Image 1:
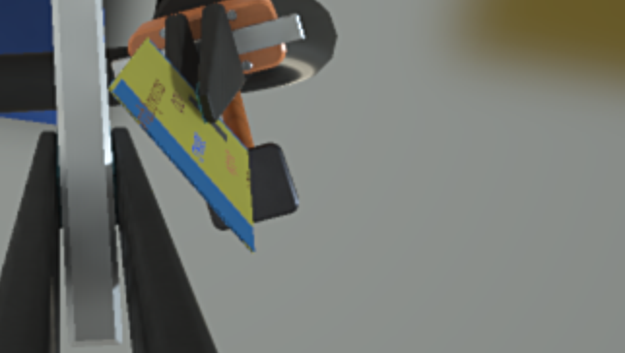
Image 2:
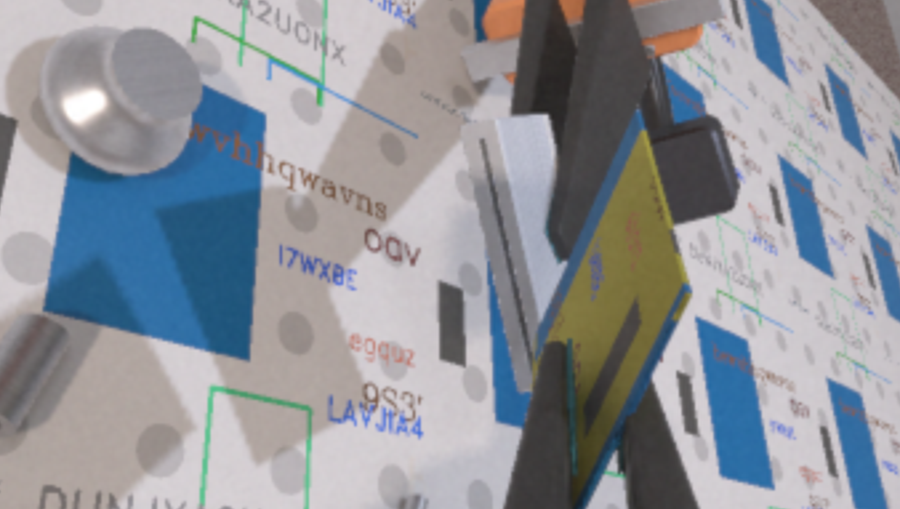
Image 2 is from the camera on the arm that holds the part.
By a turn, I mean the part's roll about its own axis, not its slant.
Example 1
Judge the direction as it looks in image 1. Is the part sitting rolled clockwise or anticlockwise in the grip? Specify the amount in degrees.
anticlockwise, 26°
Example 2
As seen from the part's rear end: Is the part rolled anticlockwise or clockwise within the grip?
clockwise
